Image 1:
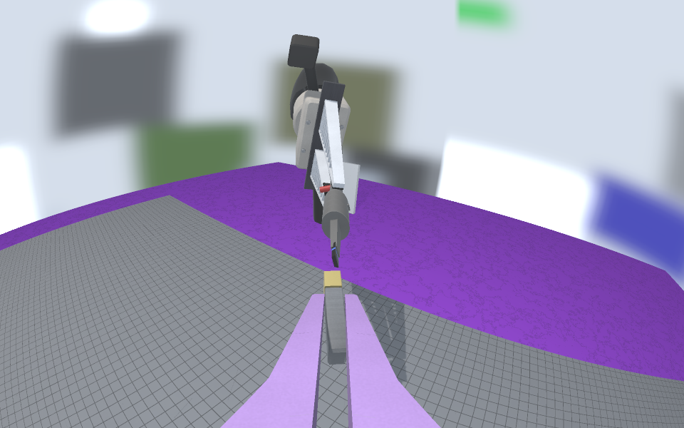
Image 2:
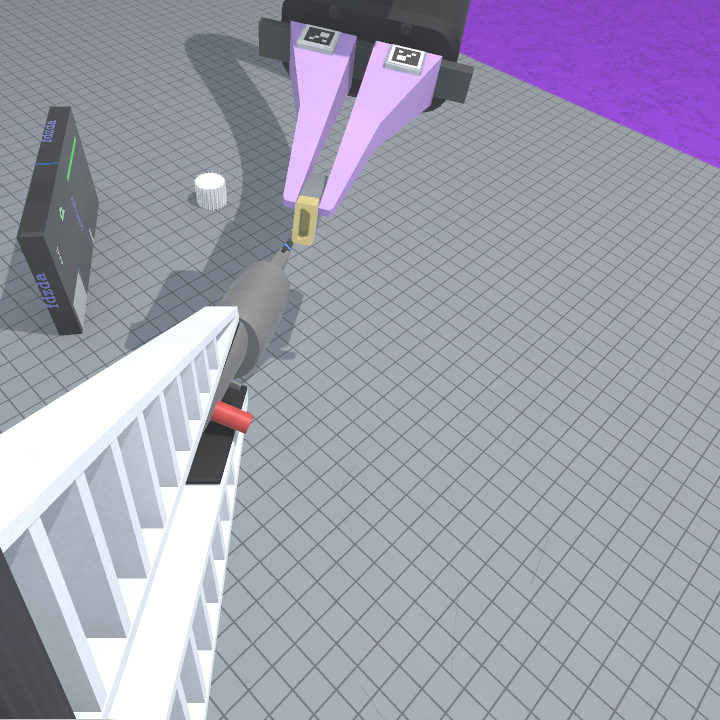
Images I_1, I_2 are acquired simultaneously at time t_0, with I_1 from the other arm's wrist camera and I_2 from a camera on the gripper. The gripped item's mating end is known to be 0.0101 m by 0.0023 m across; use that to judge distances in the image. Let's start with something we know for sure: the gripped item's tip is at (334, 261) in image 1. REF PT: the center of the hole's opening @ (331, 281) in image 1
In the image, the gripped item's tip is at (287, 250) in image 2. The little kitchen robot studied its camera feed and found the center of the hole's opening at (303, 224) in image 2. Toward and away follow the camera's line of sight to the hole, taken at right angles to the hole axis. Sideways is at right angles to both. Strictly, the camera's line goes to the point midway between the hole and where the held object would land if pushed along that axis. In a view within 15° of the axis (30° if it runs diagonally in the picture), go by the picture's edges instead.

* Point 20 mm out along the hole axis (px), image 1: (329, 251)
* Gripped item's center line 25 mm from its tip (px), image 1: (335, 233)
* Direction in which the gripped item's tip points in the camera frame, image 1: [-0.01, 0.57, -0.82]
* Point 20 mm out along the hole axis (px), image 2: (295, 245)
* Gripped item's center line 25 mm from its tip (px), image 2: (267, 284)
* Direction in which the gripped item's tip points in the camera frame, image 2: [0.16, -0.57, 0.81]
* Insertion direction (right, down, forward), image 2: [0.06, -0.54, 0.84]
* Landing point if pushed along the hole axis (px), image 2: (294, 233)
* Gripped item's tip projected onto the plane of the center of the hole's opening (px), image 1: (337, 286)
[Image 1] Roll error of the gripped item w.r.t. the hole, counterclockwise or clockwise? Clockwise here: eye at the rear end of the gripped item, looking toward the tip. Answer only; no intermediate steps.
Clockwise
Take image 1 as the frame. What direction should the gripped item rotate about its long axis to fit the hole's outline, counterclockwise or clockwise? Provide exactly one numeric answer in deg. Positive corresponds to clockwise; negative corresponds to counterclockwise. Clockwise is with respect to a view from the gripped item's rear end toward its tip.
-14
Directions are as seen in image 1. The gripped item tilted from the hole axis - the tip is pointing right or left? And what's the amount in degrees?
5° left
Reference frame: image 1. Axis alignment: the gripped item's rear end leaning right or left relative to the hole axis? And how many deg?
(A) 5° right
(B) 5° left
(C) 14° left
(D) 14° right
A
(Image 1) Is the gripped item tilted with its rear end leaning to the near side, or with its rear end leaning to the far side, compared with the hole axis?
Far side
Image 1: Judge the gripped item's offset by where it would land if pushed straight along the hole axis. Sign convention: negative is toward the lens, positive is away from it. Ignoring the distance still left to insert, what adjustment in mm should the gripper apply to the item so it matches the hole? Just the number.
-4.3
